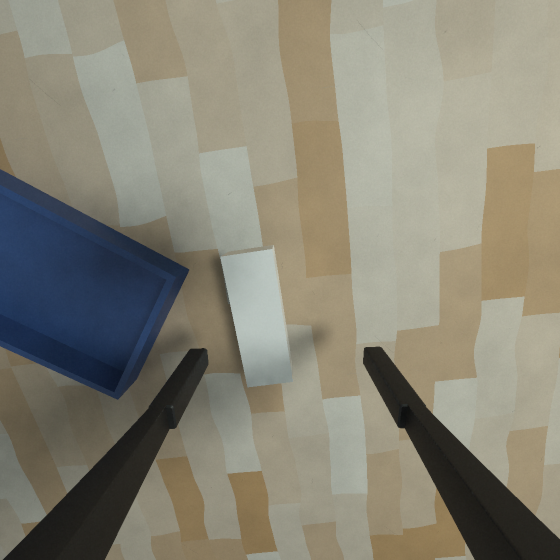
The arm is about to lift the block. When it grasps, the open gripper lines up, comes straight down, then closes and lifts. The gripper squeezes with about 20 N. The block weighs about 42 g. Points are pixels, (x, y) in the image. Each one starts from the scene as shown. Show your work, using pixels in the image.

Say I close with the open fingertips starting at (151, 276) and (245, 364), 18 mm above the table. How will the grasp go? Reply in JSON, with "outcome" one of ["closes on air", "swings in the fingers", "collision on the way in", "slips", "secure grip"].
Way in: a finger hits the block at (248, 380).
Answer: {"outcome": "collision on the way in"}

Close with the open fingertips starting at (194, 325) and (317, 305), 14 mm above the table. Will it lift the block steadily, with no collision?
Way in: clear.
The fingers overlap it by 7 mm from their tips.
Width at the pads: 27 mm
Once gripped, the pads press on it head-on.
Weight: about 42 g
Center of mass: (260, 316), 2 mm horizontally from the middle of where it's gripped
The pads can hold that.
Answer: Yes

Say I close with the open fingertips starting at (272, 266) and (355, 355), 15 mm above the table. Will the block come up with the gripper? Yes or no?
Way in: a finger hits the block at (266, 252).
Answer: No

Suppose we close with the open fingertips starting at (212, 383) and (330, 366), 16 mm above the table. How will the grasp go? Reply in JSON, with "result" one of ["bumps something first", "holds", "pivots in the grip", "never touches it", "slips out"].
Way in: clear.
The fingers overlap it by 5 mm from their tips.
Width at the pads: 27 mm
Once gripped, the pads press on it head-on.
Weight: about 42 g
Center of mass: (260, 316), 38 mm horizontally from the middle of where it's gripped
The pads can hold that.
Answer: {"result": "holds"}

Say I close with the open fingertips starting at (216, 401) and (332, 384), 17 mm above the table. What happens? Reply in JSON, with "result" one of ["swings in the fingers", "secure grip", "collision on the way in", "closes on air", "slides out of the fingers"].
Way in: clear.
Between the pads: nothing. They close 6 mm to the side of it.
Answer: {"result": "closes on air"}

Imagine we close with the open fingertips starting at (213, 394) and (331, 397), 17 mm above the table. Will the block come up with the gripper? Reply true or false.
Way in: clear.
Between the pads: nothing. They close 5 mm to the side of it.
Answer: false
